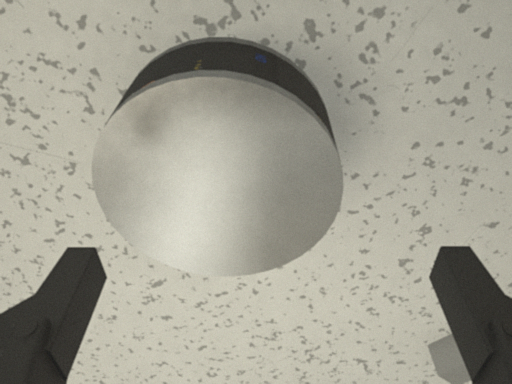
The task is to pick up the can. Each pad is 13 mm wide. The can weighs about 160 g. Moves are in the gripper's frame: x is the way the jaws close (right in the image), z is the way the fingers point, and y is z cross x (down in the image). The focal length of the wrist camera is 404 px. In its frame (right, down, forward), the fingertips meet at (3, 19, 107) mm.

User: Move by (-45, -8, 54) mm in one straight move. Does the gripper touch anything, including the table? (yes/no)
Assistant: yes

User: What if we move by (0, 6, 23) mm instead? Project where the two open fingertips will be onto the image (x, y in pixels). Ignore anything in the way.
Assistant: (128, 222) and (405, 220)
